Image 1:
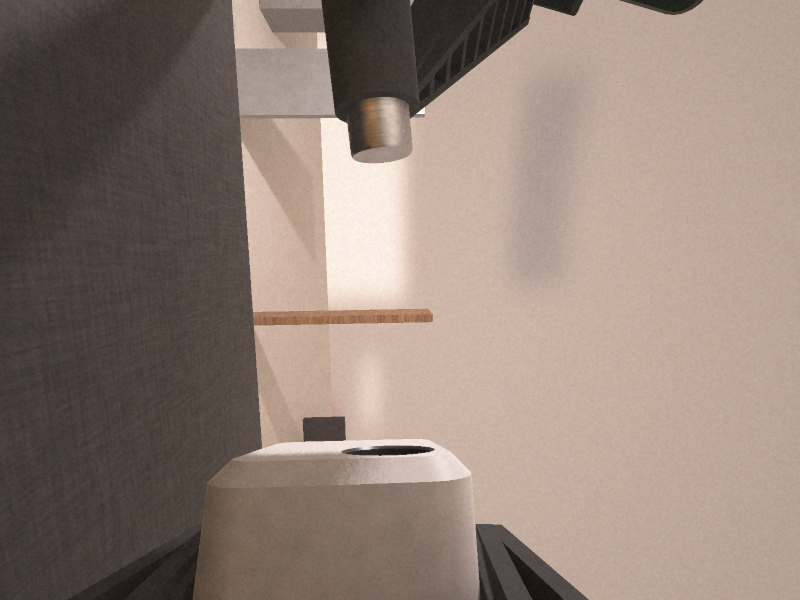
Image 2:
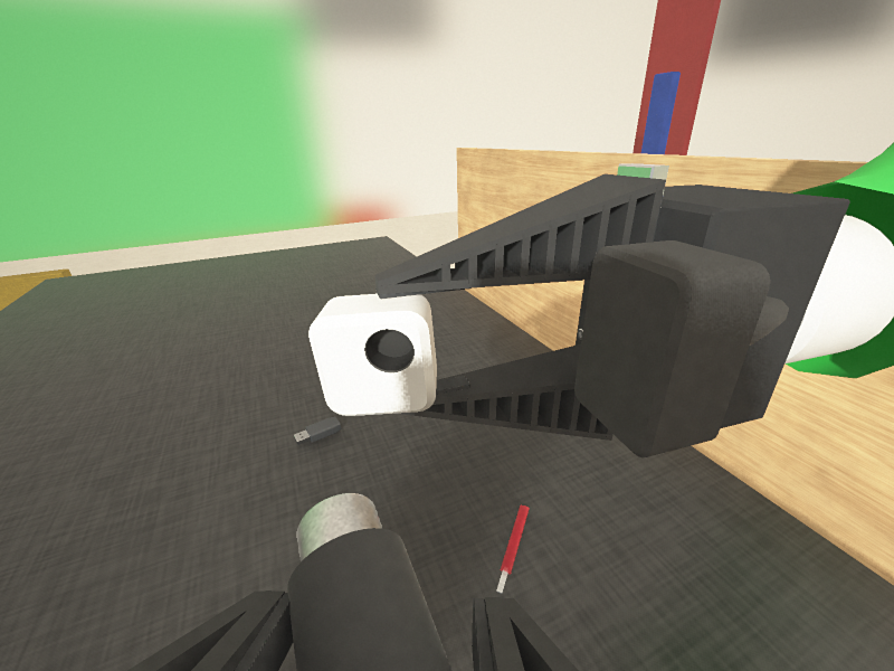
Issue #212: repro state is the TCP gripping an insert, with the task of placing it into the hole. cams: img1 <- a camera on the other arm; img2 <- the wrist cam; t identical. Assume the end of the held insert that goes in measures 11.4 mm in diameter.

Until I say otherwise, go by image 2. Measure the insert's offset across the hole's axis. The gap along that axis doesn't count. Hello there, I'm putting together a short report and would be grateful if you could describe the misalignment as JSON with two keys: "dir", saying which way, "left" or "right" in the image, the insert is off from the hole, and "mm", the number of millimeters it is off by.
{"dir": "left", "mm": 0.9}

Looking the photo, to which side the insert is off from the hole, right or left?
Left

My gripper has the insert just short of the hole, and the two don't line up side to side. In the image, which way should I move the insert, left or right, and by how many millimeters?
Right, 0.9 mm

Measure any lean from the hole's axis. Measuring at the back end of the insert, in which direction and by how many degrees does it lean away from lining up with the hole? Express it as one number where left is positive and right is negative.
-25°

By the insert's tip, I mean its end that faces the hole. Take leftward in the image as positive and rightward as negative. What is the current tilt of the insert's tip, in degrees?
25°

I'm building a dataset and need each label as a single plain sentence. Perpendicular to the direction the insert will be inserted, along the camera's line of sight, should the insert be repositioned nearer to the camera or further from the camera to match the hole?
It should be repositioned nearer to the camera.

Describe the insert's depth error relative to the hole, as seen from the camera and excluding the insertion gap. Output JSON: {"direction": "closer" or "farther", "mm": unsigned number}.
{"direction": "farther", "mm": 1.0}

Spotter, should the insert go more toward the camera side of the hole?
Yes
